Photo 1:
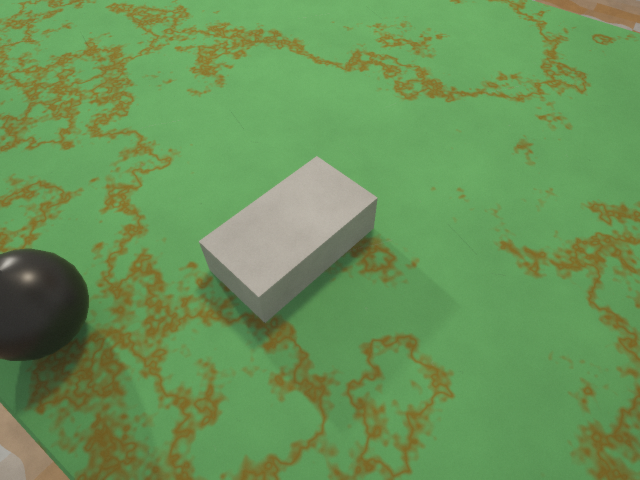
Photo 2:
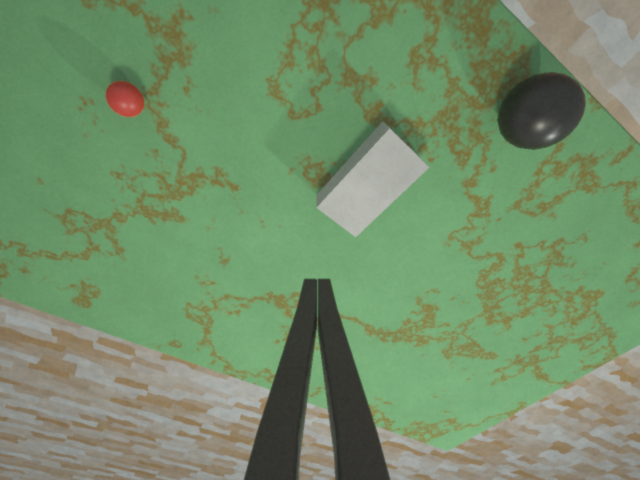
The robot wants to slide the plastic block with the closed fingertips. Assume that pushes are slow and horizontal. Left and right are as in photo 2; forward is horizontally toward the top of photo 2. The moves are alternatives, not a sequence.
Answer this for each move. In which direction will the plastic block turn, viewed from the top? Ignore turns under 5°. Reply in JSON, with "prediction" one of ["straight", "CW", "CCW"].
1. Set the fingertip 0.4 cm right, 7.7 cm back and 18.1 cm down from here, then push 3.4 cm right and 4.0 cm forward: {"prediction": "straight"}
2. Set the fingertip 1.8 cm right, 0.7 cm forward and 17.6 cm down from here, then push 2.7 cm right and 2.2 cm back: {"prediction": "straight"}
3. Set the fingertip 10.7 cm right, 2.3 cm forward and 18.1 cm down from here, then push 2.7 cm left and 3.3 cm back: {"prediction": "CW"}
